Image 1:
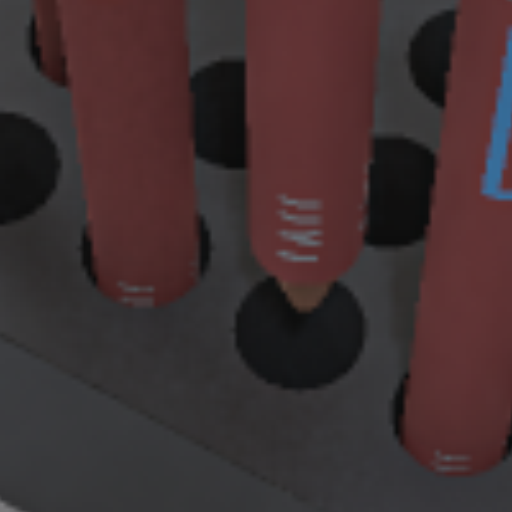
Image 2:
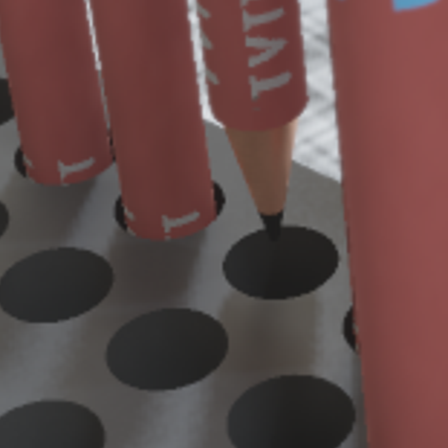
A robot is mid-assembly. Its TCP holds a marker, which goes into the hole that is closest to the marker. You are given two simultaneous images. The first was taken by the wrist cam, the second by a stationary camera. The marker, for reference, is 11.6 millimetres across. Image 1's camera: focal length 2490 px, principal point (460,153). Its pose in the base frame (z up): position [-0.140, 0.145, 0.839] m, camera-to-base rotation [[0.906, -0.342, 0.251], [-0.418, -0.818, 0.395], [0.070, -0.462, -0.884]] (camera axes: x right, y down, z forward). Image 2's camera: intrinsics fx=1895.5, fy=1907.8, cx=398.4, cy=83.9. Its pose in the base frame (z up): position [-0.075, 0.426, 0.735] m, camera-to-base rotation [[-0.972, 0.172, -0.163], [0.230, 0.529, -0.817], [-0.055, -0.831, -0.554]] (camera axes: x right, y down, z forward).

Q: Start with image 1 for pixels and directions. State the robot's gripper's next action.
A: It's lined up and straight, so guide it straight in.
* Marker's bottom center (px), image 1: (304,314)
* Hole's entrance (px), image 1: (300,329)
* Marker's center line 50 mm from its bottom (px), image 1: (311,86)
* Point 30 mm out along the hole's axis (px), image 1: (304,207)
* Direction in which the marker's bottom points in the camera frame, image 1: [-0.07, 0.47, 0.88]
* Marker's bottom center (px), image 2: (274,238)
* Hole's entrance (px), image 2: (280,261)
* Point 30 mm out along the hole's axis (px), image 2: (257,54)
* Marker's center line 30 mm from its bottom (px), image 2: (250,28)
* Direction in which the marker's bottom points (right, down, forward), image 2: [0.05, 0.83, 0.56]
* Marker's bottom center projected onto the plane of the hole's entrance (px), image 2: (277,262)
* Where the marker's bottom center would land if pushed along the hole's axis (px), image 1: (304,328)
